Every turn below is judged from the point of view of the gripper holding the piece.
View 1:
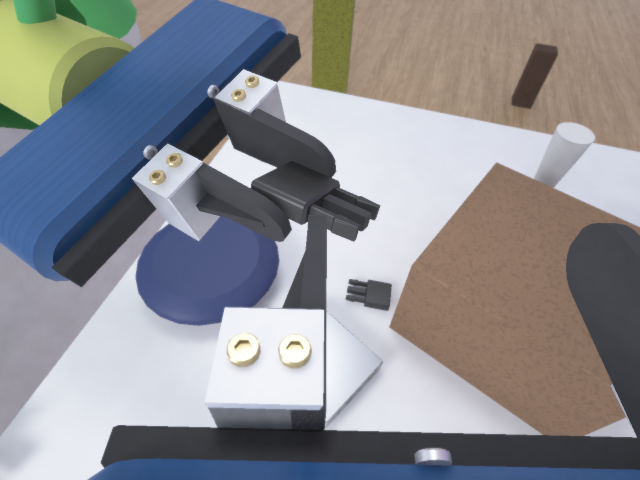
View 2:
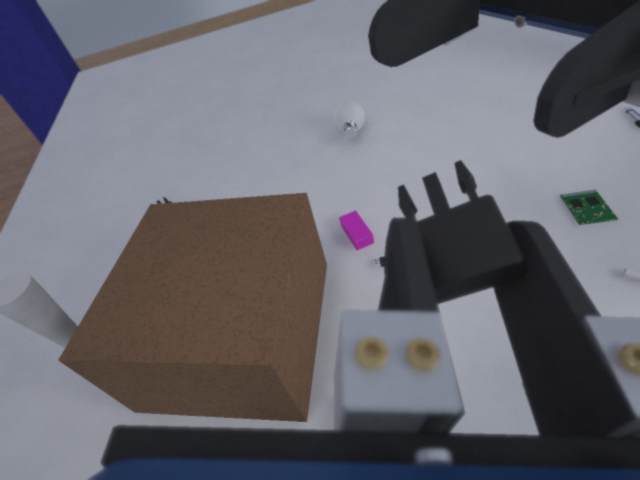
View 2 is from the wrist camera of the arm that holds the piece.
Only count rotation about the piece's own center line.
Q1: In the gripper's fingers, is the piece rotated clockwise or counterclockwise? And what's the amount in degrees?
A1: Counterclockwise, 31°
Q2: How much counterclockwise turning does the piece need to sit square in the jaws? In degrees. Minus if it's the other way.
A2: -31
